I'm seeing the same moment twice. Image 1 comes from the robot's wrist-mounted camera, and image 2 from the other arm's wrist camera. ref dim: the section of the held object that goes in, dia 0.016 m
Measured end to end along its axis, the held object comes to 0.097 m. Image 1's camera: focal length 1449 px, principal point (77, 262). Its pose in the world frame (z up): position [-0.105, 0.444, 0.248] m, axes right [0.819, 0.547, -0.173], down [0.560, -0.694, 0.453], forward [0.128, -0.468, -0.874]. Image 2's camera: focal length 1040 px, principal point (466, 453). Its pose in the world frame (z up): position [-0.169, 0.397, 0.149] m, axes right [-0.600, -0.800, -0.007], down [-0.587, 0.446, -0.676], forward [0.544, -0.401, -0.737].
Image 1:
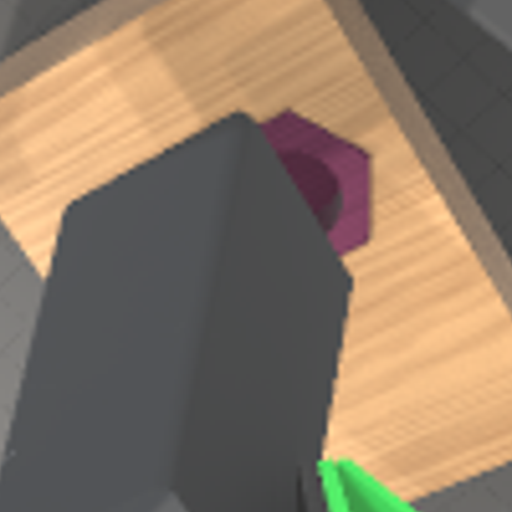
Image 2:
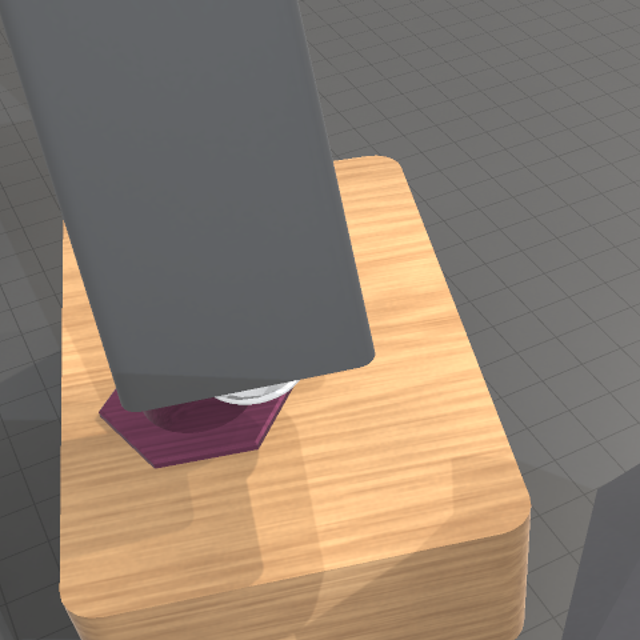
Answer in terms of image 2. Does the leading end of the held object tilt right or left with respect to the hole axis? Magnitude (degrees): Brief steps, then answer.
Leading end at (253, 367)
50 mm back along its center line: (166, 34)
If it were straight, that would be at (180, 25)
The difference has a component of 16.0 px left
At about 9.52 px/mm, that's 16.0 / 9.52 = 1.7 mm
Its tail end leans asin(1.7 / 50) = 2° that way, so its leading end points right
Answer: 2 degrees right
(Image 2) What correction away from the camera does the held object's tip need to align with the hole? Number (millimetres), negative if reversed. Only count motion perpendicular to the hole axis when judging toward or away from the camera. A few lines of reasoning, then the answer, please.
Image 2: leading end at (253, 367), hole at (198, 392)
Image 1: leading end at (213, 218), hole at (287, 200)
Let g be the gap along the axis, d the offset away from image 2's camera, and s the offset to the right in image 2
s ≈ 8.7 mm
In image 2 it looks 1.5 mm out along the axis: 0.74 g + 0.67 d - 0.02 s = 1.5
In image 1 it looks -10.9 mm across the axis (right is positive): 0.63 d - 0.77 s = -10.9
Solving: g = 8.3 mm, d = -6.7 mm
Answer: +6.7
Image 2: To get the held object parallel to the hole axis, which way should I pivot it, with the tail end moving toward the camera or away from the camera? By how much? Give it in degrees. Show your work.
If it were straight, the held object would be seen about 48° from end-on
It's seen about 47° from end-on
Its tail end leans 48 - 47 = 1° toward the camera, so its leading end points away from the camera
Answer: 1 degree away
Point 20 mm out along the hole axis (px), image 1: (281, 257)
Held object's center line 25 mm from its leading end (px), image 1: (198, 288)
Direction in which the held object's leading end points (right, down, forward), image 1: [0.17, -0.41, 0.90]
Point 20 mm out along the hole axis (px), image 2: (169, 287)
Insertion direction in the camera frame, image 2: [0.01, 0.68, 0.74]
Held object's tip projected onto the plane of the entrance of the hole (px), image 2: (262, 408)
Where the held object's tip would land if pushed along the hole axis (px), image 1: (218, 195)
